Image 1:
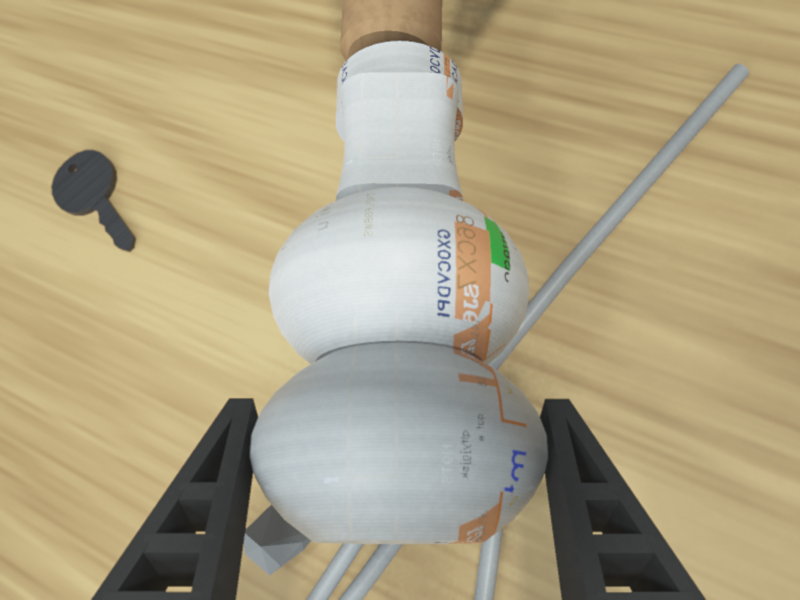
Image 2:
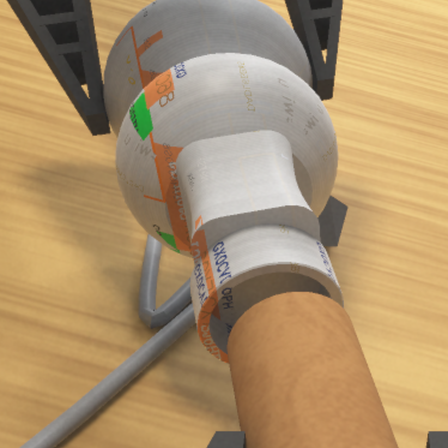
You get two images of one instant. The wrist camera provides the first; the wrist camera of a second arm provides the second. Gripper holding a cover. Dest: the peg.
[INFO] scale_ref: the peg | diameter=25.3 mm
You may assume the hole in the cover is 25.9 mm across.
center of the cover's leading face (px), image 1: [399, 85]
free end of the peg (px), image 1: [390, 57]
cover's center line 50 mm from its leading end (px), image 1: [399, 270]
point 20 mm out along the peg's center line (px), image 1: [388, 130]
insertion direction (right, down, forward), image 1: [0.03, -0.97, 0.24]
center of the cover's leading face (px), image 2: [272, 319]
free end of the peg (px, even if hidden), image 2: [289, 337]
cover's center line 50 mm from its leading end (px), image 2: [233, 176]
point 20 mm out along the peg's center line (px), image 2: [273, 279]
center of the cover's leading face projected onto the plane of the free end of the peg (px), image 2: [277, 341]
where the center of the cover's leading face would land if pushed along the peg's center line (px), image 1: [400, 59]

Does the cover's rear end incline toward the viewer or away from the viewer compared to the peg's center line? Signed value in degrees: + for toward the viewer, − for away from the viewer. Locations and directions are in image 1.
7

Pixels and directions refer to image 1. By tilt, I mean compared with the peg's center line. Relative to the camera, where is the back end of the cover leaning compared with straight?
Toward the camera

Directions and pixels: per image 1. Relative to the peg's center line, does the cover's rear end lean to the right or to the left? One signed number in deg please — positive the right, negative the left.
1

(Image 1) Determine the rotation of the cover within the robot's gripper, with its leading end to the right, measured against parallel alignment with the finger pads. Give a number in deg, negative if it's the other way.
0

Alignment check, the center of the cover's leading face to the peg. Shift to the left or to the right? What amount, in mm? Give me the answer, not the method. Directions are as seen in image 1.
left, 2 mm

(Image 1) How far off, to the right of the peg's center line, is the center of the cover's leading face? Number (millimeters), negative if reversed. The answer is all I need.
2
